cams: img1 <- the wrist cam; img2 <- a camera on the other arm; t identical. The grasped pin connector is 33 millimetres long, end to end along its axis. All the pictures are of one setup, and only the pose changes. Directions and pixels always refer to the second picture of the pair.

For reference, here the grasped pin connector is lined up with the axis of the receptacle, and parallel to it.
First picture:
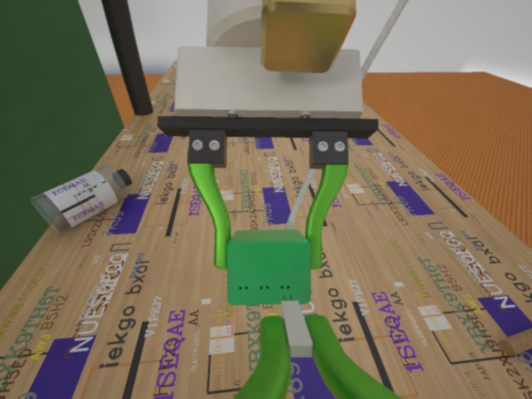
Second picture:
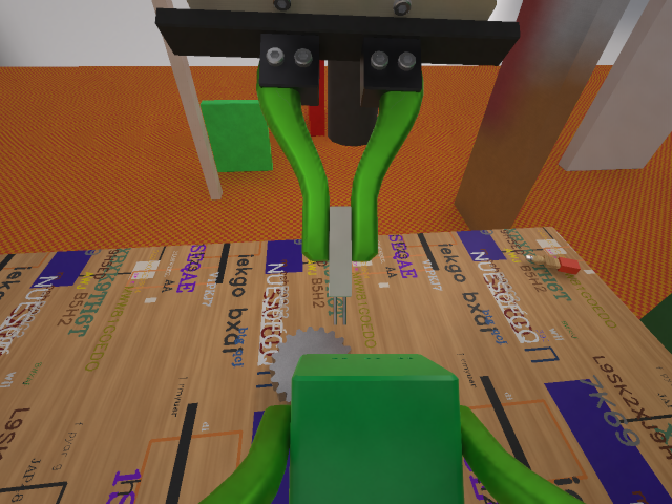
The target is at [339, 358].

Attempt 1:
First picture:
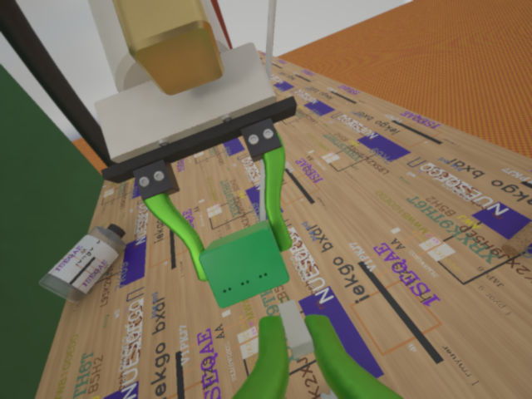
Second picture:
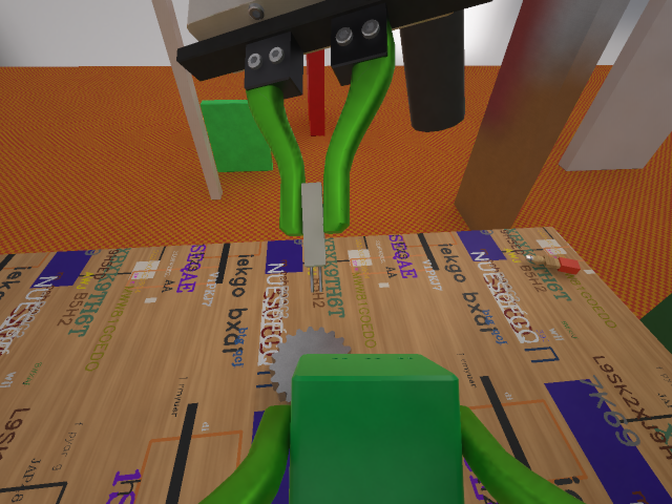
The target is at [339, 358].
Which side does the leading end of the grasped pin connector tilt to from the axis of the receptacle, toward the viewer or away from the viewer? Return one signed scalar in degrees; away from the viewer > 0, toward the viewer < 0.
0

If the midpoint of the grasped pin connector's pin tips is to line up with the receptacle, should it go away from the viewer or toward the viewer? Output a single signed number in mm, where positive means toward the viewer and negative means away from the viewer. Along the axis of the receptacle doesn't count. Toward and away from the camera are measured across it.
5.2

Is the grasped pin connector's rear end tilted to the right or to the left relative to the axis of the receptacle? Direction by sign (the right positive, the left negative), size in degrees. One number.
-3
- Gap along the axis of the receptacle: 17.6 mm

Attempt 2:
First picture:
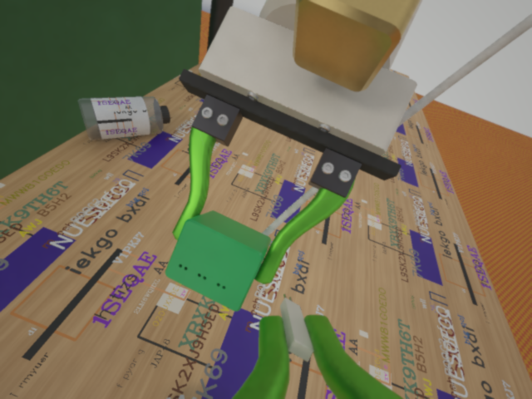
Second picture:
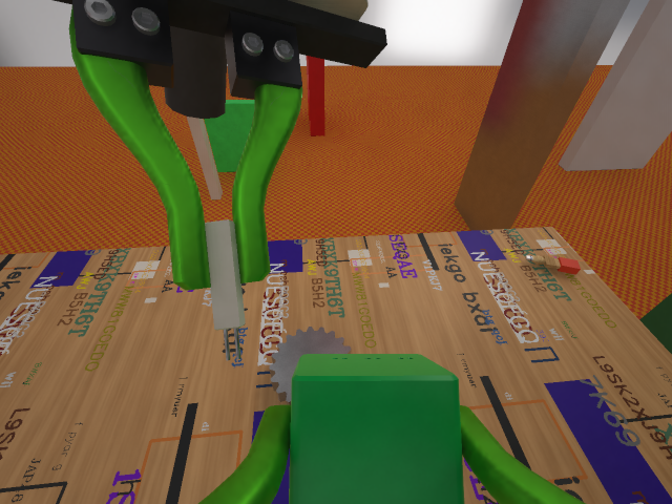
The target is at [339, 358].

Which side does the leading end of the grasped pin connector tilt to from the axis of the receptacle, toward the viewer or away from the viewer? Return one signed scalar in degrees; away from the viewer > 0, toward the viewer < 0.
5

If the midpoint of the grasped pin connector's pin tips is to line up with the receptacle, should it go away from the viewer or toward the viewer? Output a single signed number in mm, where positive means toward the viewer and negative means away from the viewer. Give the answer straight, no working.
-6.9

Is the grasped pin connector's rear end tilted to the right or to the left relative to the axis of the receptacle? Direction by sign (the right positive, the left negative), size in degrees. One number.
-8
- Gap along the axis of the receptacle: 1.6 mm

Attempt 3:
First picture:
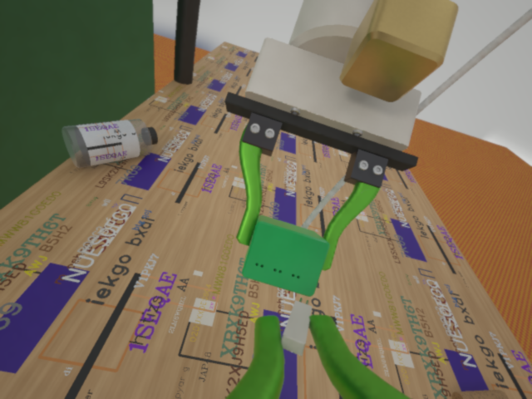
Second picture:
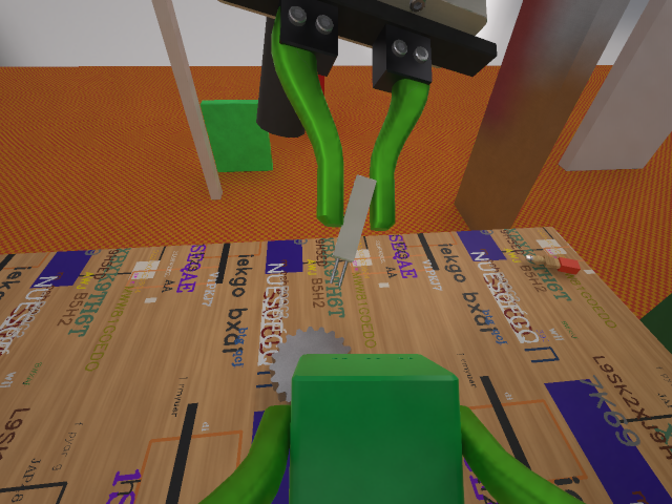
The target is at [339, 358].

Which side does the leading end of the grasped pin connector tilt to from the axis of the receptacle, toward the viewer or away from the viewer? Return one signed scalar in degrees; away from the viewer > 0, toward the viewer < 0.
-1

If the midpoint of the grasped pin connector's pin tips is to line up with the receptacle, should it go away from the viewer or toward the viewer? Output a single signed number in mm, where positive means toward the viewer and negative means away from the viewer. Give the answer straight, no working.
1.9

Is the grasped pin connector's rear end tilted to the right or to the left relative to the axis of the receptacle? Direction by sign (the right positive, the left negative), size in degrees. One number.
16
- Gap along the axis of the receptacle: 19.7 mm
